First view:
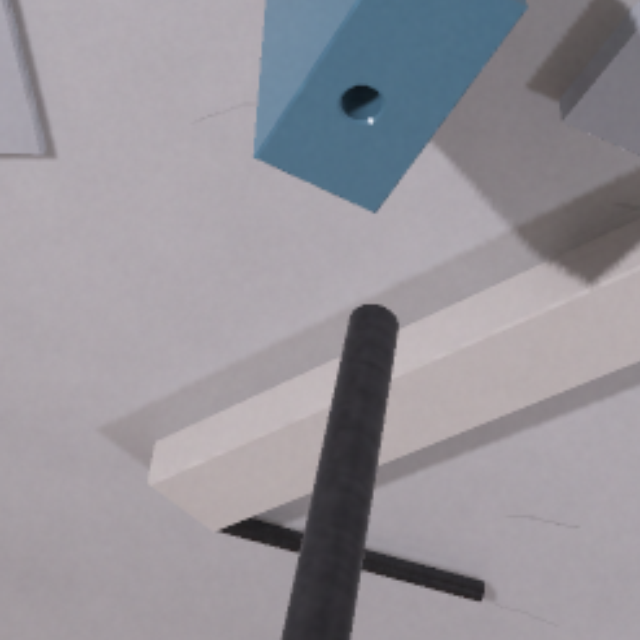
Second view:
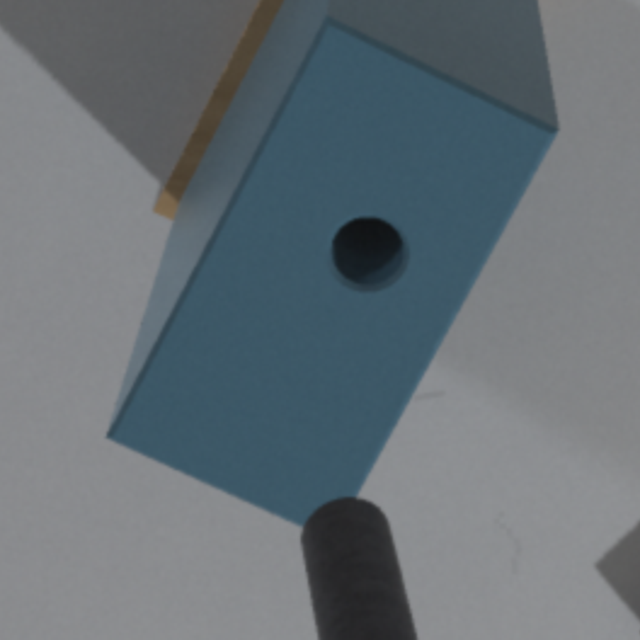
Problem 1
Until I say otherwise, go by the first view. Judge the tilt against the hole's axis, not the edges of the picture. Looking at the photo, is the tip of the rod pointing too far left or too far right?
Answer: It's pointing too far right.
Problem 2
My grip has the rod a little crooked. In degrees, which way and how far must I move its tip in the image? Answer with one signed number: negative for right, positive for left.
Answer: 8°
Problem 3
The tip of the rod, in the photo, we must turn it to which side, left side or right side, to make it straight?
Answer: left
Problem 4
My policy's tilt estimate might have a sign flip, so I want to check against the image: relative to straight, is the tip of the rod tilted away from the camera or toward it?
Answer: The tip is tilted away from the camera.
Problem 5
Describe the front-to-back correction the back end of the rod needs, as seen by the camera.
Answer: Leaning away from the camera
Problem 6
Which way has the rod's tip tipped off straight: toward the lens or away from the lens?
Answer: Away from the lens, by 6°.
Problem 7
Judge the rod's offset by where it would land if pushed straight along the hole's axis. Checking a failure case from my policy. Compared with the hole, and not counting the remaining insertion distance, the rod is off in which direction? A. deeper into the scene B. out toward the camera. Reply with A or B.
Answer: B
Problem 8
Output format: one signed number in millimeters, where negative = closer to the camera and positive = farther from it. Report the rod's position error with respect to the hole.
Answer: -0.9
